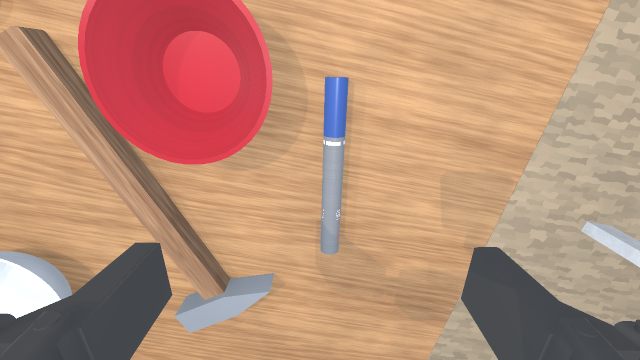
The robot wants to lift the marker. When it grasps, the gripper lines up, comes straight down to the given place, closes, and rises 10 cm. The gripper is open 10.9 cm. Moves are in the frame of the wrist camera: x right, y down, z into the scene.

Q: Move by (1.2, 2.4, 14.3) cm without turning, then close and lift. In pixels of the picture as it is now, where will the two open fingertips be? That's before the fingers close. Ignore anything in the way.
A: (271, 244) and (394, 245)

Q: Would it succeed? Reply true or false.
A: true
